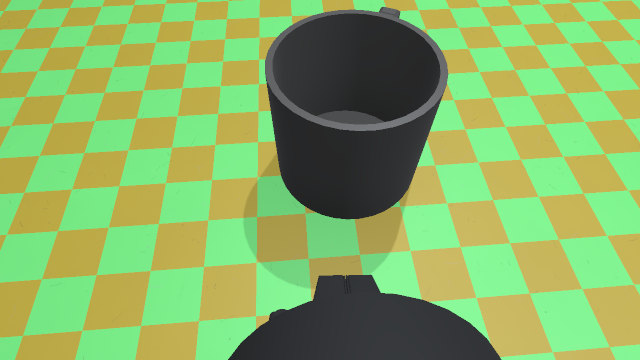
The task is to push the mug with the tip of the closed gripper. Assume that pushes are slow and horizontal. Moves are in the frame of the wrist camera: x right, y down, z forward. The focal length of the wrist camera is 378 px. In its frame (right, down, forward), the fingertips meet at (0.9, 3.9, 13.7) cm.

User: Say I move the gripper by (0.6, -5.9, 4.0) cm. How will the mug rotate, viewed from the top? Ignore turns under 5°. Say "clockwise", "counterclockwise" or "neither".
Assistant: neither
